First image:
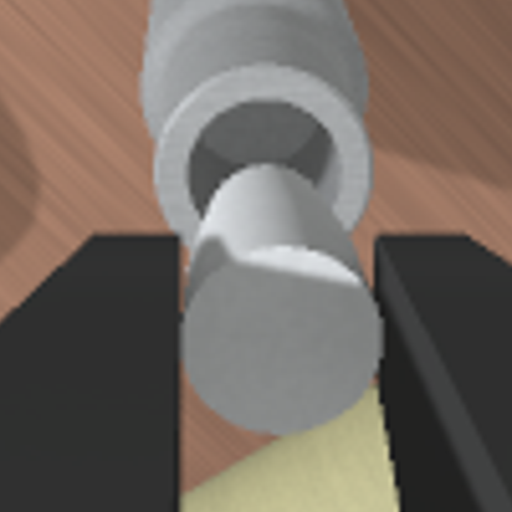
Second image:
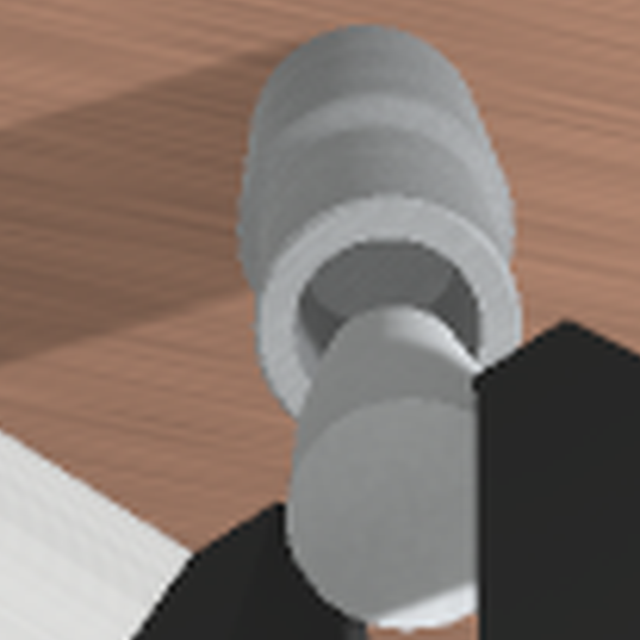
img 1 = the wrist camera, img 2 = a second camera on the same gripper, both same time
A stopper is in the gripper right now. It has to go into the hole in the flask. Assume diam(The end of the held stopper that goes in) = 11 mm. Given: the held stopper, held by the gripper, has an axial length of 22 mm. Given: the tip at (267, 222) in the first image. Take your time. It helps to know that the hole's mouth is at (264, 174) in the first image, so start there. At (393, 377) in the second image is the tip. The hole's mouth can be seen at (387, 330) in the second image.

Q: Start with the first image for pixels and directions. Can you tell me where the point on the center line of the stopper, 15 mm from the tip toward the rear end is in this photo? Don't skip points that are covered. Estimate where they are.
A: (276, 297)
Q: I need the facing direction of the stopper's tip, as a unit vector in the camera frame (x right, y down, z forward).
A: [0.00, -0.35, 0.94]
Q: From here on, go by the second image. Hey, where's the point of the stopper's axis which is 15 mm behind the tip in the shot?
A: (403, 464)
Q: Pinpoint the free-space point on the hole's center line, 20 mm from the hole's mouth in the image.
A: (399, 432)
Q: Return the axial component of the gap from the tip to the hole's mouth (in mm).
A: 10.9
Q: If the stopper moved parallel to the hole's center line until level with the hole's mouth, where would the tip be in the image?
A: (387, 325)
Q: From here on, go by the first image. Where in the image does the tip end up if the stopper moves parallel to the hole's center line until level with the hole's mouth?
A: (262, 177)
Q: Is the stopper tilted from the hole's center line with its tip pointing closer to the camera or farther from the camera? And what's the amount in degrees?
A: 0°
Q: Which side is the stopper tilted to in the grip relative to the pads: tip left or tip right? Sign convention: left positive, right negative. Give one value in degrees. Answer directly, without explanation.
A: 0
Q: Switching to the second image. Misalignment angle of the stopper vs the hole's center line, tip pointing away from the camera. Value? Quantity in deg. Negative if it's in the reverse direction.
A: 0
